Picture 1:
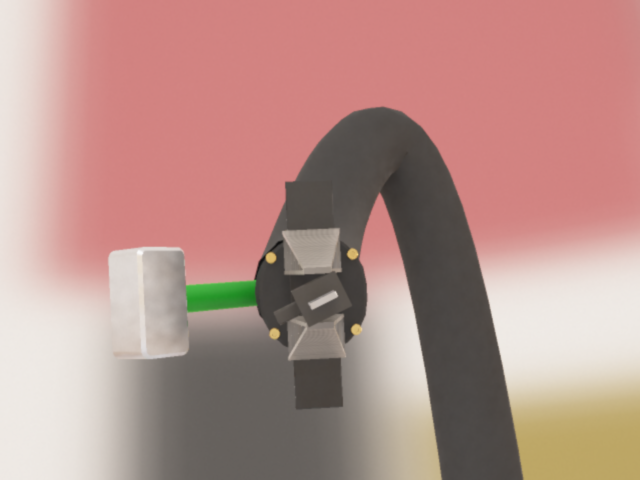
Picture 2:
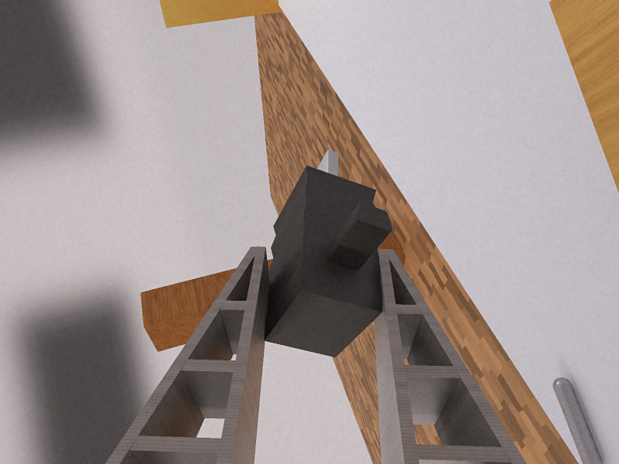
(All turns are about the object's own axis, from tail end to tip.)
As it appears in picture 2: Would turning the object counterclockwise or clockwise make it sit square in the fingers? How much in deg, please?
24° counterclockwise
